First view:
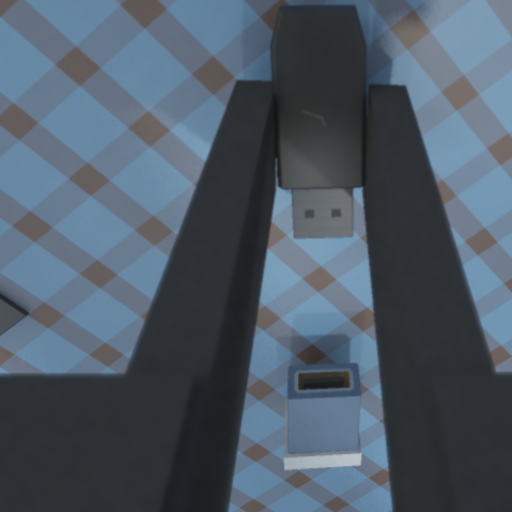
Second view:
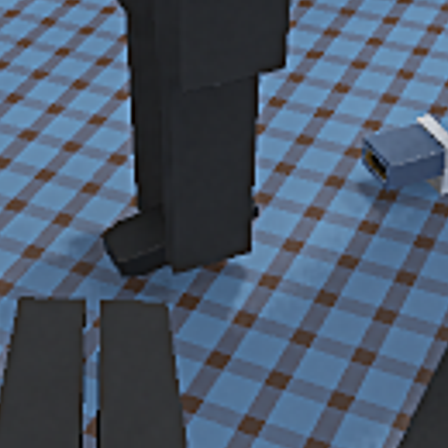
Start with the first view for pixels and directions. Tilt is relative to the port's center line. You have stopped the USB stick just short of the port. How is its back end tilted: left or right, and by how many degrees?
Left, 2.9°

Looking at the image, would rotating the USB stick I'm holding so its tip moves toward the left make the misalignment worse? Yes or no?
No

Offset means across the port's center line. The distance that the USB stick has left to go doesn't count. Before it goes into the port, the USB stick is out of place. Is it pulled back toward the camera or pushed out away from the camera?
Pulled back

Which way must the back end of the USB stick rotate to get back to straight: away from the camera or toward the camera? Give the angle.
Toward the camera, 6.1°

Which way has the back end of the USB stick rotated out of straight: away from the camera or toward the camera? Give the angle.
Away from the camera, 6.1°

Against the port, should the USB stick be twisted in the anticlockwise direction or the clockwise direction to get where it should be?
anticlockwise

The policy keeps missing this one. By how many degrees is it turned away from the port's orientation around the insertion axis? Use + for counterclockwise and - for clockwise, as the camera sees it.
-2.9°

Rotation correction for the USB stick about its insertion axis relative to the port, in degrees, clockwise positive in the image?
-2.9

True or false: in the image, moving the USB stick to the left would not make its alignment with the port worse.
False

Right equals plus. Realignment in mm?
1.2 mm

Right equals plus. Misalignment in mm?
-1.2 mm
